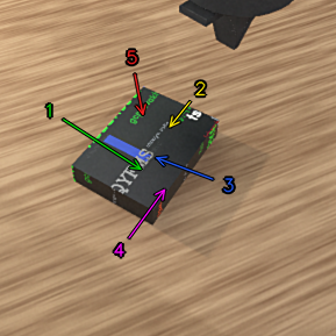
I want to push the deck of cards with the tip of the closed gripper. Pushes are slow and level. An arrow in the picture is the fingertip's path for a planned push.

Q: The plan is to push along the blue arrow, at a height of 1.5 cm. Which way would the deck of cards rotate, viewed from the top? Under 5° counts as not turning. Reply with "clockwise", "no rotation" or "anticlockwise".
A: clockwise
